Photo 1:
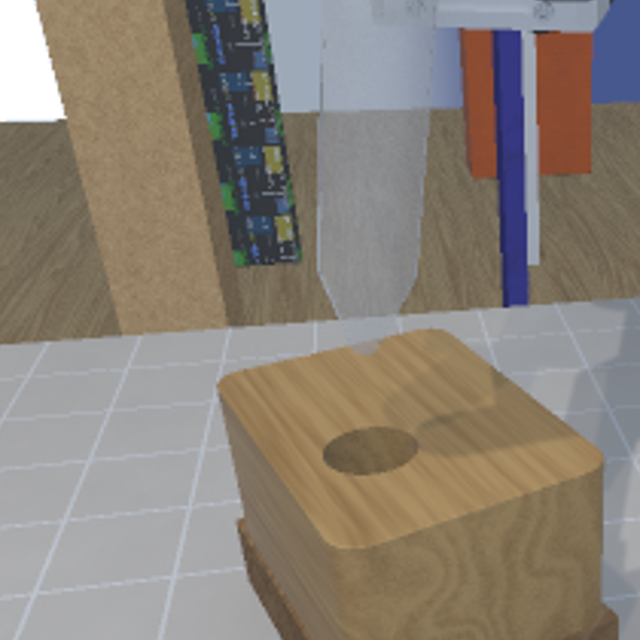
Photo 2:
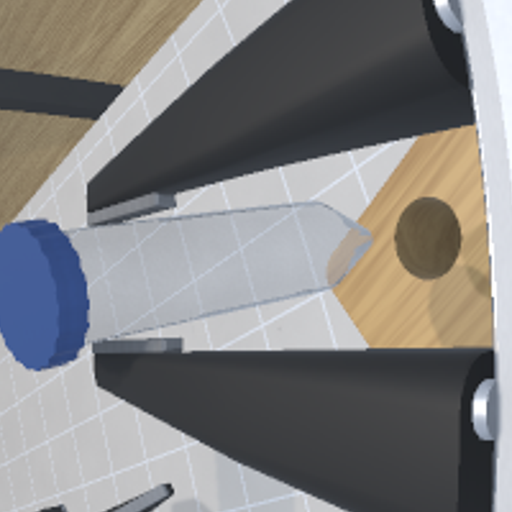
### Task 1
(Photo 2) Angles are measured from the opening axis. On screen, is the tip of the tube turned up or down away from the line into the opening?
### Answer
up

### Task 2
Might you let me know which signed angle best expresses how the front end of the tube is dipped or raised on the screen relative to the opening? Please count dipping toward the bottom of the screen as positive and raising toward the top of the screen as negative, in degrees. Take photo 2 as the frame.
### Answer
-9°

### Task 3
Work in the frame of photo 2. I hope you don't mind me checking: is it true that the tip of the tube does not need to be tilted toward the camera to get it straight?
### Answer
No

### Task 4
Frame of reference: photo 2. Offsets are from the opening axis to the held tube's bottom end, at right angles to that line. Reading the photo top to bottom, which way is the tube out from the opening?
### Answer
Toward the bottom

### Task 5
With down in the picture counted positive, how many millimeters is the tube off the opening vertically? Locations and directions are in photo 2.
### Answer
1.8 mm

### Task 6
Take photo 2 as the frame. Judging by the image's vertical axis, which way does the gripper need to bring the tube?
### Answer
Up
